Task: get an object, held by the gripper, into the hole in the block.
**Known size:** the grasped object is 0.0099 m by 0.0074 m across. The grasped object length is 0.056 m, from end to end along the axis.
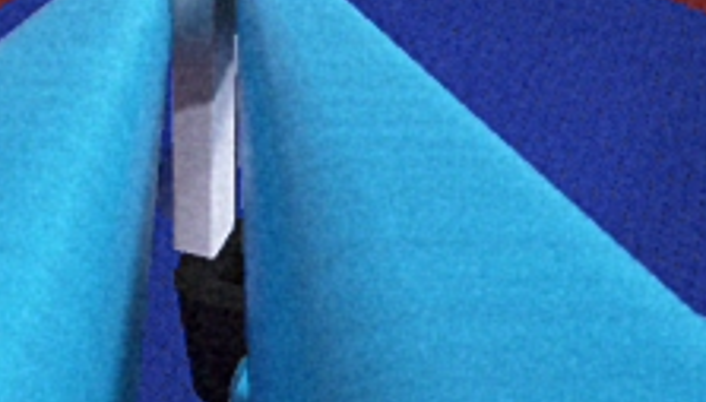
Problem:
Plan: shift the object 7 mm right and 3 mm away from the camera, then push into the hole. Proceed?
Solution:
No. Tilt the object's back end 7° left and 6° toward the camera, pivoting on its tip. Turn it 3° clockwise, as seen from its back end. Then make that move, and push it straight in.
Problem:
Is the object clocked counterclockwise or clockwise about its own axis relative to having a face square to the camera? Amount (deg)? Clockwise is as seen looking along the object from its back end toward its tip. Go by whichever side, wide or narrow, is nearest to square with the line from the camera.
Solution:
clockwise, 21°
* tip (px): (203, 236)
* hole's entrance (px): (248, 263)
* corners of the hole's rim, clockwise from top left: (239, 238), (280, 247), (259, 289), (216, 280)
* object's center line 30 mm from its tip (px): (203, 70)
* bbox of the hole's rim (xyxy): [216, 238, 280, 289]
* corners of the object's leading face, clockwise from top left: (194, 215), (234, 224), (214, 258), (171, 248)
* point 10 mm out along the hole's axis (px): (242, 217)
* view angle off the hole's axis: 47°
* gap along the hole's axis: 10 mm
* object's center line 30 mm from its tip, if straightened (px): (180, 82)
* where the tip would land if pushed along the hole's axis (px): (210, 282)
